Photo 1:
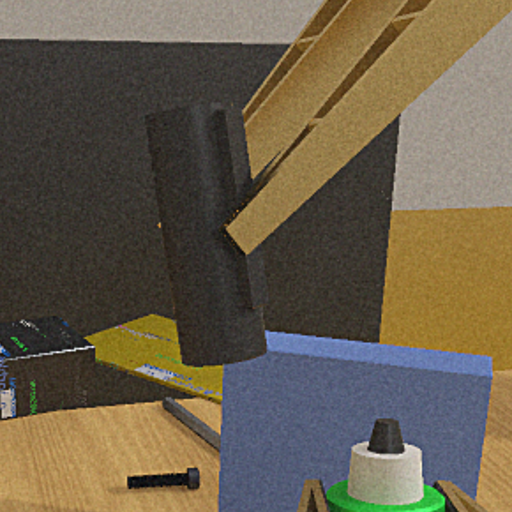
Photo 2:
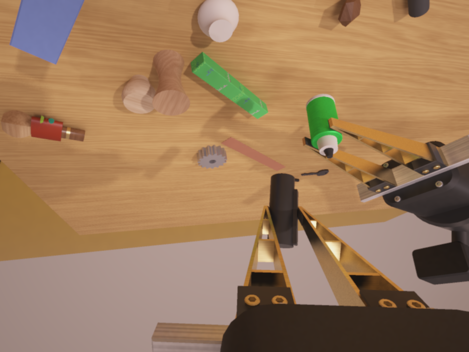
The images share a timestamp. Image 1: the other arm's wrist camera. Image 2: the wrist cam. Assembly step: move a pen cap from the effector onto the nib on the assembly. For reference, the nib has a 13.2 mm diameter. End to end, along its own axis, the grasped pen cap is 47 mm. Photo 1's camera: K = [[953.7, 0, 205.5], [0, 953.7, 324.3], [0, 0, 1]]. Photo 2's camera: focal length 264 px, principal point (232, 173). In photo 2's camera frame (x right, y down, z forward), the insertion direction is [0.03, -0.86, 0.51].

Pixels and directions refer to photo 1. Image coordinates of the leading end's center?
(224, 357)

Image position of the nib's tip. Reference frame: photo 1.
(387, 420)

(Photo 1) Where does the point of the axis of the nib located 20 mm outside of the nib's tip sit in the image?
(390, 306)

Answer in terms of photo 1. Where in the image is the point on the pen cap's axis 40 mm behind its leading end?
(194, 147)

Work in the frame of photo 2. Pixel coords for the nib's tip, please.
(329, 156)

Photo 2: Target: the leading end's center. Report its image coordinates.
(282, 177)

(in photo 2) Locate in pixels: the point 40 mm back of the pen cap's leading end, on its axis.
(280, 235)

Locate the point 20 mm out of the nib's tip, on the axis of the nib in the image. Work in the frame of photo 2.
(334, 183)

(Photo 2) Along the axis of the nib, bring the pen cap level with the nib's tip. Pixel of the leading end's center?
(281, 168)

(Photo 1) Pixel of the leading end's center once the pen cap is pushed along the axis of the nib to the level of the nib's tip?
(224, 398)

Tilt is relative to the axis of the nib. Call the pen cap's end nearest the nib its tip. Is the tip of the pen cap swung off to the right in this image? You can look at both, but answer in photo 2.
Yes.

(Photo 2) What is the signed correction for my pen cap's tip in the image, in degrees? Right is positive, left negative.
-6°

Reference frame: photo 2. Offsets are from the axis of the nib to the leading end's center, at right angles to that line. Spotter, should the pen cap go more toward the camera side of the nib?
Yes

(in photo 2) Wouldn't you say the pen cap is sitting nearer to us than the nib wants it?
No

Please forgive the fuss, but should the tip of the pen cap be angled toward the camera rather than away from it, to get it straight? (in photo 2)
No

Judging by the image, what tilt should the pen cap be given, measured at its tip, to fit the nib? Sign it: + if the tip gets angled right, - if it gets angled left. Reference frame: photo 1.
-9°

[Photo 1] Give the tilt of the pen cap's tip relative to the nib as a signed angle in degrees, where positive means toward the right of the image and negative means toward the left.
+9°
